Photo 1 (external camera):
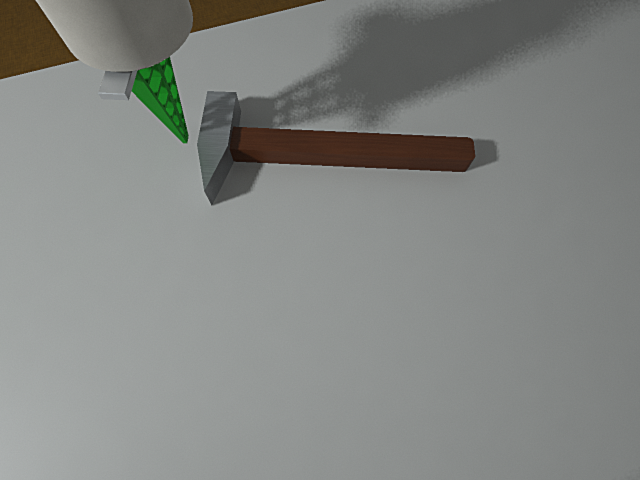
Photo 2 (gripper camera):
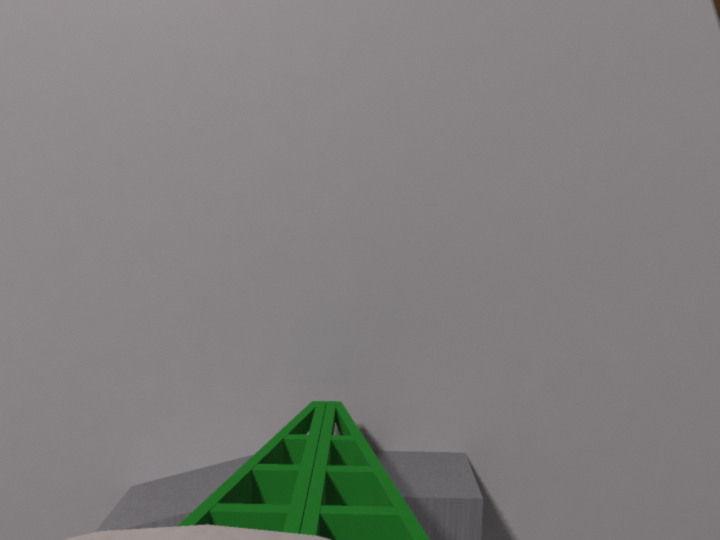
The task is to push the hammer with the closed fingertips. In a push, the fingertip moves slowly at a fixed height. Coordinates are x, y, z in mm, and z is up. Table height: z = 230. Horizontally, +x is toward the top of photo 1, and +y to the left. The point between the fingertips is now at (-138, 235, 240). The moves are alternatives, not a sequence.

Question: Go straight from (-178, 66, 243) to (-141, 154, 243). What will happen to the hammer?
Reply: It slides, and turns counterclockwise by about 25° (seen from above).

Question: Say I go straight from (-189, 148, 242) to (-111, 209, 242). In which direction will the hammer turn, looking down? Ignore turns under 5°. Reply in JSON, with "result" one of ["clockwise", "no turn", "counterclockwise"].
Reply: {"result": "counterclockwise"}

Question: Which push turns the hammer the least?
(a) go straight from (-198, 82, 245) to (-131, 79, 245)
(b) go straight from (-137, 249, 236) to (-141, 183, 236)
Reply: (b)
